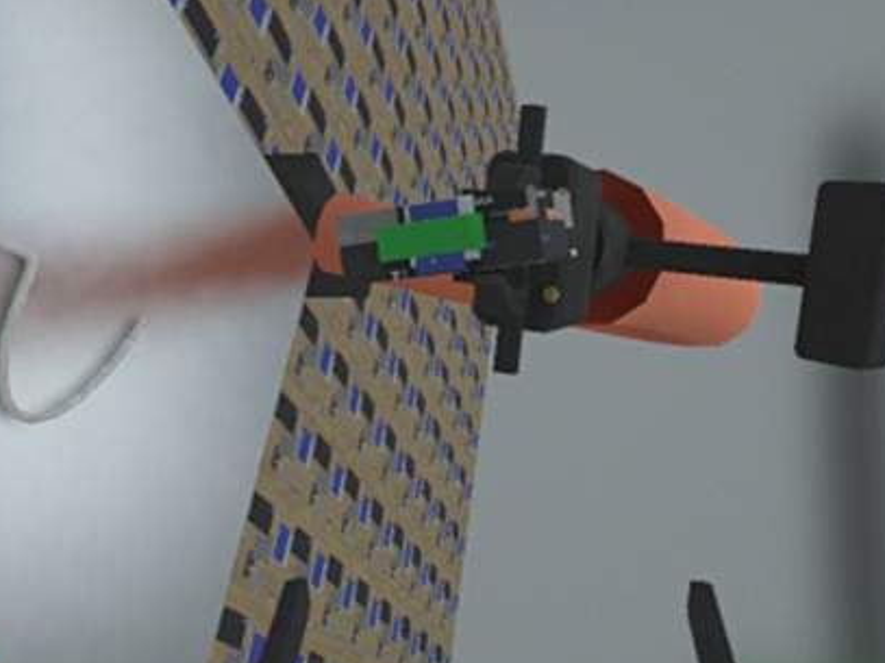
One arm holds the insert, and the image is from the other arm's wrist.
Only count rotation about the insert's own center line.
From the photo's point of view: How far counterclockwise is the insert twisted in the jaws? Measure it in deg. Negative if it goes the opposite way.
13
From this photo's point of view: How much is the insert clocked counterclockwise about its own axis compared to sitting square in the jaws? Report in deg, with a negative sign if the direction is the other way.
13
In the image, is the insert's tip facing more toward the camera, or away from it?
Toward
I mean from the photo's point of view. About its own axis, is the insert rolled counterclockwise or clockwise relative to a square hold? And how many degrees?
13° counterclockwise
